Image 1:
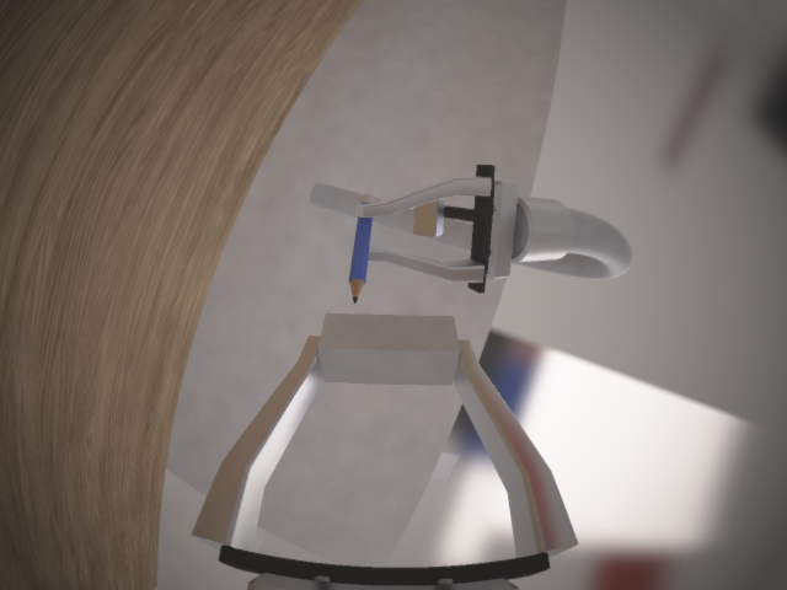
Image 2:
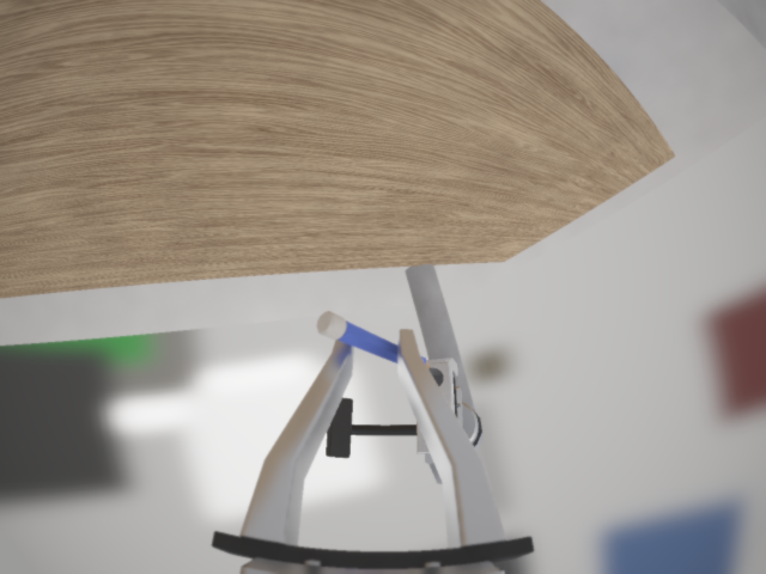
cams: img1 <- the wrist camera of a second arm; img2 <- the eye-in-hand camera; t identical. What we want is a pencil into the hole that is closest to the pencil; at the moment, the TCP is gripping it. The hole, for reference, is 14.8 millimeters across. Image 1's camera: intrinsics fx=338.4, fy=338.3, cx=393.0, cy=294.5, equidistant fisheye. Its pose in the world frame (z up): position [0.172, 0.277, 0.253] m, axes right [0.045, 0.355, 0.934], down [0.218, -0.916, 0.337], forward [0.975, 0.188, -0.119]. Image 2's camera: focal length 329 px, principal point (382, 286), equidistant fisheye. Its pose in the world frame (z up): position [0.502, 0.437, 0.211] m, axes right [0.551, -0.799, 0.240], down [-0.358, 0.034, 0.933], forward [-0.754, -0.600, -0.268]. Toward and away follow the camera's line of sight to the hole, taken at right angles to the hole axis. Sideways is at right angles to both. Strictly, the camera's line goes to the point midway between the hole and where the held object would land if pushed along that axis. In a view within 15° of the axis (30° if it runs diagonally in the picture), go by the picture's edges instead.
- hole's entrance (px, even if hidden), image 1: (350, 330)
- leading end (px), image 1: (354, 303)
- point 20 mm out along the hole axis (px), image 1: (354, 305)
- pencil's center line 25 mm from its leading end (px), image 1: (358, 267)
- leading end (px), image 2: (430, 368)
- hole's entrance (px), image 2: (432, 378)
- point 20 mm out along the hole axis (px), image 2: (428, 371)
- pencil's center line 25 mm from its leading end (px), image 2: (409, 359)
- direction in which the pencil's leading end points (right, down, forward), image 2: [0.58, 0.39, 0.71]
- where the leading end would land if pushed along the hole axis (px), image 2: (436, 377)
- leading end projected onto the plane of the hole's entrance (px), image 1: (350, 334)
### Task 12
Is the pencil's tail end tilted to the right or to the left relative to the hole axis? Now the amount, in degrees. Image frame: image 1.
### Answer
2° left
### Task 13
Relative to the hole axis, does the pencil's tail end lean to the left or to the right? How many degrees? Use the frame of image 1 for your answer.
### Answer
2° left
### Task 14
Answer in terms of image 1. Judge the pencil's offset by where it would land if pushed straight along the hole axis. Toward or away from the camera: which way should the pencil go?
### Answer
Toward the camera
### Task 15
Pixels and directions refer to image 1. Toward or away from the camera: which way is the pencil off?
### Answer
Away from the camera
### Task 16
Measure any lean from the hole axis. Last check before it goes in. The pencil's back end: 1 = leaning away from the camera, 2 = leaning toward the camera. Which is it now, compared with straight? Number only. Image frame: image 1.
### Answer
2
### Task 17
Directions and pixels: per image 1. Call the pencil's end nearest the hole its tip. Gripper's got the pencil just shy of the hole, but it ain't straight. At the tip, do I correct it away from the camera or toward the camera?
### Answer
Toward
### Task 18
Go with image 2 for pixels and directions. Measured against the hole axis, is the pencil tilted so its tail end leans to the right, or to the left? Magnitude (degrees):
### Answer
18° left
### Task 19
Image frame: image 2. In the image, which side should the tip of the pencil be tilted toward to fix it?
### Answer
Left
